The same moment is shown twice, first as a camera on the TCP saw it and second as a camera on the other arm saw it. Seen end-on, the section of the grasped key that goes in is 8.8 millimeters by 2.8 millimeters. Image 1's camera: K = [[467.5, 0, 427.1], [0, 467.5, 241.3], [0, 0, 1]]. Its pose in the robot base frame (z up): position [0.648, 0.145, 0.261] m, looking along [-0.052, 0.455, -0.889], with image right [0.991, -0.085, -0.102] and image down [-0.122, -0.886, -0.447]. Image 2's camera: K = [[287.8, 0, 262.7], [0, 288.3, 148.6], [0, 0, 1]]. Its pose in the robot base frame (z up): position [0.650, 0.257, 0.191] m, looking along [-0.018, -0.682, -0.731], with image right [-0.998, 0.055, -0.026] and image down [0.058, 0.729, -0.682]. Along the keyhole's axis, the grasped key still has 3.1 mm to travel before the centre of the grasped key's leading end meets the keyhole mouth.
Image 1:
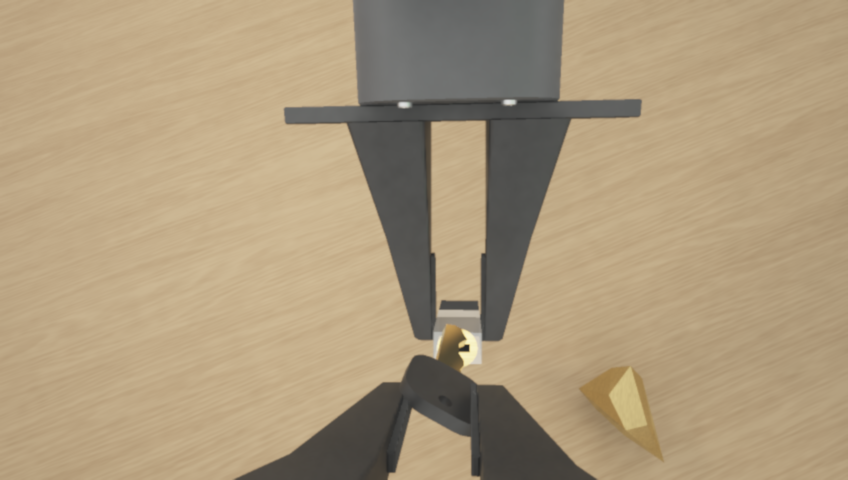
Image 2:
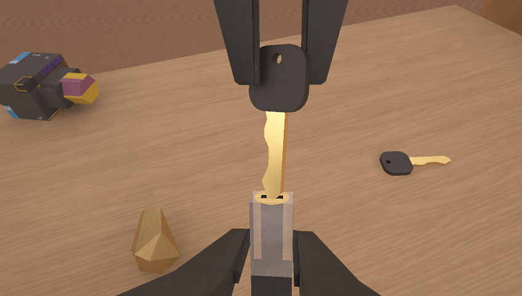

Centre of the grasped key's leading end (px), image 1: [456, 330]
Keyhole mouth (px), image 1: [457, 348]
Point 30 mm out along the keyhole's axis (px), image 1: [455, 378]
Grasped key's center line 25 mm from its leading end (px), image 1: [450, 359]
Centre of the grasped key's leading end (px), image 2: [271, 197]
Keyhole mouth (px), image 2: [272, 196]
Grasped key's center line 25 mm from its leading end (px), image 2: [275, 134]
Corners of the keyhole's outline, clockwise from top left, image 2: [261, 194], [283, 195], [283, 198], [260, 198]
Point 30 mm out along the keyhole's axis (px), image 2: [272, 126]
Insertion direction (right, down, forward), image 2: [0.01, 0.97, 0.26]
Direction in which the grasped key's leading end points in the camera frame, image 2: [-0.05, 0.98, 0.17]
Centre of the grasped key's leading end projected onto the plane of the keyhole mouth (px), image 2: [271, 205]
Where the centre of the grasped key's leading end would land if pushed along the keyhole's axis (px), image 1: [456, 327]
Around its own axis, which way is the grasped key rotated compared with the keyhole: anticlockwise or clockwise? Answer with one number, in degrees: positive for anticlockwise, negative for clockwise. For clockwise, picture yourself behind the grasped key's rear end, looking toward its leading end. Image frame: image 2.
-29
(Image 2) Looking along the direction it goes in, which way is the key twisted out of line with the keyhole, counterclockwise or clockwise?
It's twisted 29° clockwise out of line.
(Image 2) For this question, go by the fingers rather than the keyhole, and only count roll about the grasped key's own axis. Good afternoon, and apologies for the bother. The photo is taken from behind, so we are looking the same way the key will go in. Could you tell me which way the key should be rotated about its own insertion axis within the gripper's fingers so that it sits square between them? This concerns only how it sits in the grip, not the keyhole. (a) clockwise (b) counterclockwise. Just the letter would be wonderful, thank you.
b
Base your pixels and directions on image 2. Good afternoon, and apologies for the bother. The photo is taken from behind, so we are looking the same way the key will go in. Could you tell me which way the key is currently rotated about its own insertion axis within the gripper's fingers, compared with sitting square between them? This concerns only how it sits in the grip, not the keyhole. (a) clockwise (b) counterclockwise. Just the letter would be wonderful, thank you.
a
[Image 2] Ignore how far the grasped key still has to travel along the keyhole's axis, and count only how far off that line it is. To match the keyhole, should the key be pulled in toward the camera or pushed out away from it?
Pushed out
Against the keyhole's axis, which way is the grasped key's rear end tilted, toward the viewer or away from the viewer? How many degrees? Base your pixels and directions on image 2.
5° away
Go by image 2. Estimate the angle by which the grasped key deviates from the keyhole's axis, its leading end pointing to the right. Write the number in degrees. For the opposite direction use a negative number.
-3
